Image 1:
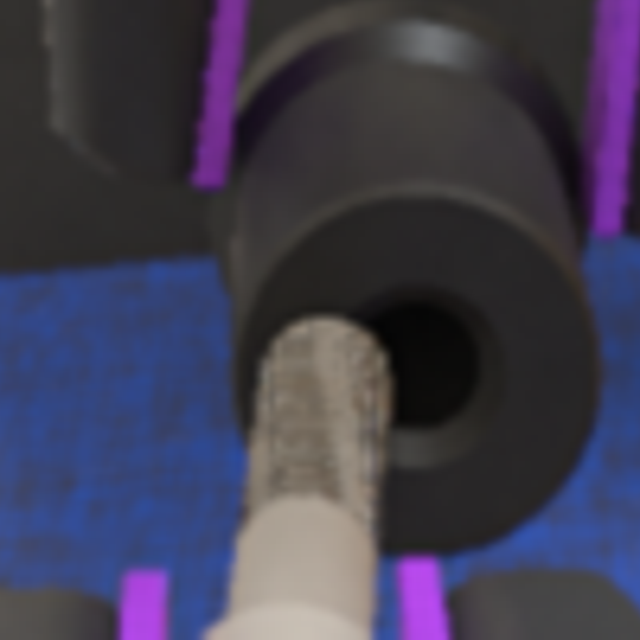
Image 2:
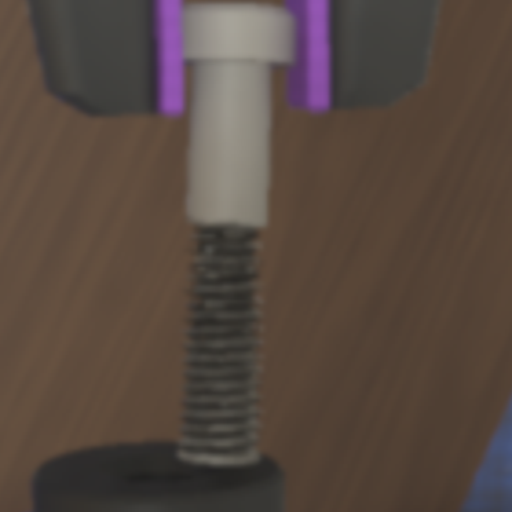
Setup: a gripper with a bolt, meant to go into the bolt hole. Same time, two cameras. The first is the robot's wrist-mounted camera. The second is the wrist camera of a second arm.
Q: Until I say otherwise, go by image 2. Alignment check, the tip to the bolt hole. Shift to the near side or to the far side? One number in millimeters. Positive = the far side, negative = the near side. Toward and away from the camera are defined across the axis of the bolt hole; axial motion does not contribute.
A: -0.5
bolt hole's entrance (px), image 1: (416, 375)
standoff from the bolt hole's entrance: 0.4 mm
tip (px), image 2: (218, 458)
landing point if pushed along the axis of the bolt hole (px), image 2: (218, 464)
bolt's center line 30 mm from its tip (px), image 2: (233, 37)
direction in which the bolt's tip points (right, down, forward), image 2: [-0.04, 0.99, -0.16]
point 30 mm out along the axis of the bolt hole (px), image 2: (154, 41)
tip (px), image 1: (325, 378)
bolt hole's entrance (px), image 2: (158, 466)

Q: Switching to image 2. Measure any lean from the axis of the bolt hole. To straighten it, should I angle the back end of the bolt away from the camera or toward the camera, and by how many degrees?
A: Toward the camera, 5 degrees

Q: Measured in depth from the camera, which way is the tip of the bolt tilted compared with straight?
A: Toward the camera

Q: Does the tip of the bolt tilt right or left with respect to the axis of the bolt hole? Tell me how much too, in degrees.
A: left, 3°

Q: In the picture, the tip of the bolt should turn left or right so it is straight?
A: right
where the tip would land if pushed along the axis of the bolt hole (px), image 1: (325, 374)
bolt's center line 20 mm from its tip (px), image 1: (301, 608)

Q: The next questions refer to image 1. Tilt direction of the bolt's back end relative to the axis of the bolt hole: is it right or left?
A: left

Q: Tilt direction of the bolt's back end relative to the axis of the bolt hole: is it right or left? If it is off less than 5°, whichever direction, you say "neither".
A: neither
